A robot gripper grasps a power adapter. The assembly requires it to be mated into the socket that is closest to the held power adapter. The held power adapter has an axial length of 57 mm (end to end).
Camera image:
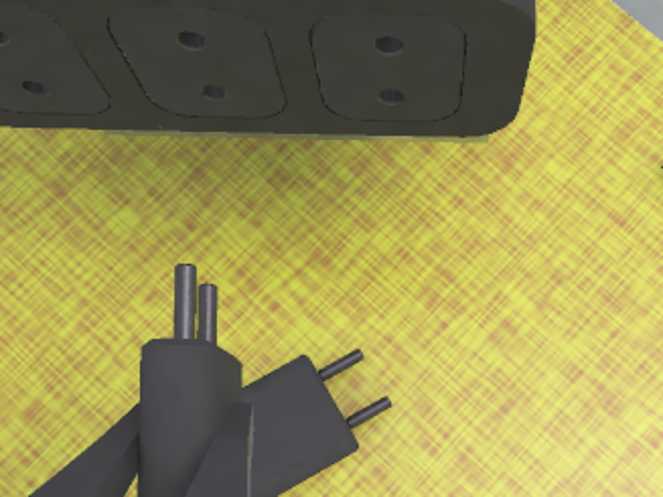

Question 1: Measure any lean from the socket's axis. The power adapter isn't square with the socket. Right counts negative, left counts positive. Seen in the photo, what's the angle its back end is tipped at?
-2°

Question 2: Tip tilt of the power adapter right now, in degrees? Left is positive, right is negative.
+2°

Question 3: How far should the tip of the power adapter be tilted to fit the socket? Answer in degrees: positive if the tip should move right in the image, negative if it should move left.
+2°

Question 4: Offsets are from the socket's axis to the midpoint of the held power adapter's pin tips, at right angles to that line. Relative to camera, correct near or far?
Near

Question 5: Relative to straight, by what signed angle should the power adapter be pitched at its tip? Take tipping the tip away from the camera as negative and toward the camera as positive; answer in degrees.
-6°

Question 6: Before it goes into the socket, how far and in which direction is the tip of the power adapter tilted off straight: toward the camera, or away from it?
6° toward the camera

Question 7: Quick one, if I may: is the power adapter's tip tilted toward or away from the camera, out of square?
Toward

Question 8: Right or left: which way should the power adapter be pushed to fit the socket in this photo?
It should be pushed to the left.
